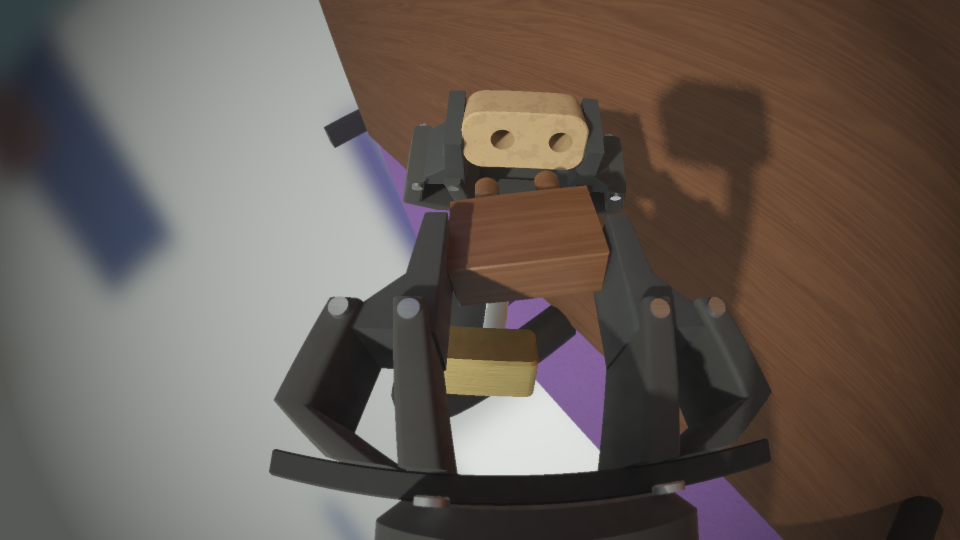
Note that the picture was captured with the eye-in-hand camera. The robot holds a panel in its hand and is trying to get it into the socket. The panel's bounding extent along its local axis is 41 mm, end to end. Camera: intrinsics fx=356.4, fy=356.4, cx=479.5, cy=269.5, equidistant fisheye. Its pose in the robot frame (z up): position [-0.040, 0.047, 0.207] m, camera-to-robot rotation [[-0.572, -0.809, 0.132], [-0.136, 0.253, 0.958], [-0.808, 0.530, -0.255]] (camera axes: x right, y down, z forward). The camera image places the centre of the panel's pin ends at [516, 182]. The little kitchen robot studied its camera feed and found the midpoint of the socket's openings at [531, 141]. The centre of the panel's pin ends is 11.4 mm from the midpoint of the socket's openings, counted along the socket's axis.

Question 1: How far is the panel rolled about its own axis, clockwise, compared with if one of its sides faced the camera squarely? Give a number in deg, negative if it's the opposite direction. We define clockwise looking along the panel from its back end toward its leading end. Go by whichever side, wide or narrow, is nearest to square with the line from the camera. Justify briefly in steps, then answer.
Across its leading end, its midline runs from [475, 187] to [556, 177]
Square to the camera, that would run from [475, 188] to [556, 176]
So it's rolled about 2° clockwise
=> +2
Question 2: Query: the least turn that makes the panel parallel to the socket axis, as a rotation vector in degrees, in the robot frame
[-3, 4, -1]
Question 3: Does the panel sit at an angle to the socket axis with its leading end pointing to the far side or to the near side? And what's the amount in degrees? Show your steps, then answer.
If it were straight, the panel would be seen about 40° from end-on
It's seen about 38° from end-on
Its back end leans 40 - 38 = 2° to the near side, so its leading end points to the far side
=> Far side, 2°
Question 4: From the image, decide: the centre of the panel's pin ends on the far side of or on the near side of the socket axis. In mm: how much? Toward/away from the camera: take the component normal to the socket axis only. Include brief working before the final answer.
Leading end at [516, 182], socket at [531, 141]
Gap along the axis ≈ 11.4 mm
Pushed straight in, it lands at [515, 161]
Its miss has a component of 20.4 px to the far side
Scale that way ≈ 2.36 px/mm
Offset = 20.4 / 2.36 = 8.6 mm
=> Far side, 8.6 mm
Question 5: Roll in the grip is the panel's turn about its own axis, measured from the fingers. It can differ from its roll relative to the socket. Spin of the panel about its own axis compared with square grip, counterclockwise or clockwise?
Counterclockwise
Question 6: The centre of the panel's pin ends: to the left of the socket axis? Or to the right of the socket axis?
Left
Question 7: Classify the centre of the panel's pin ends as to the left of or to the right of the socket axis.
Left
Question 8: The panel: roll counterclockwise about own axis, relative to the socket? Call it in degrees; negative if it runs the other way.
+8
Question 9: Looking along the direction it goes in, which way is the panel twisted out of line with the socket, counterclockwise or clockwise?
It's twisted 8° counterclockwise out of line.
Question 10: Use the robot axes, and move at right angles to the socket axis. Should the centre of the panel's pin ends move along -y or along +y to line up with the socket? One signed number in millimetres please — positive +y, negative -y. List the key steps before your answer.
Move right ≈ 5.8 mm, along [-0.57, -0.27, -0.78]
Move to the far side ≈ -8.6 mm, along [-0.44, 0.90, 0.01]
y: 5.8 × -0.27 + -8.6 × 0.9 = -9.3 mm
=> -9.3
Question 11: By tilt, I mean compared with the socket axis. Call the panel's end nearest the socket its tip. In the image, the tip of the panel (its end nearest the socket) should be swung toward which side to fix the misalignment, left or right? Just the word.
right
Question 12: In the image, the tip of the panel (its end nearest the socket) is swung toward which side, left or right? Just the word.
left
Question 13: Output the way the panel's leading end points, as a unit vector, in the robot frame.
[0.72, 0.40, -0.56]
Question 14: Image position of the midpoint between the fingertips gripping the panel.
[525, 242]
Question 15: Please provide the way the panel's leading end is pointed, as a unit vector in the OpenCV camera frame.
[-0.02, -0.78, 0.62]
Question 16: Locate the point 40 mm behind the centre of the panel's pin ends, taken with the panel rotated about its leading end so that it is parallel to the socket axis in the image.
[516, 283]
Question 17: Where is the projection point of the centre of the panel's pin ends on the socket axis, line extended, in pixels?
[533, 160]
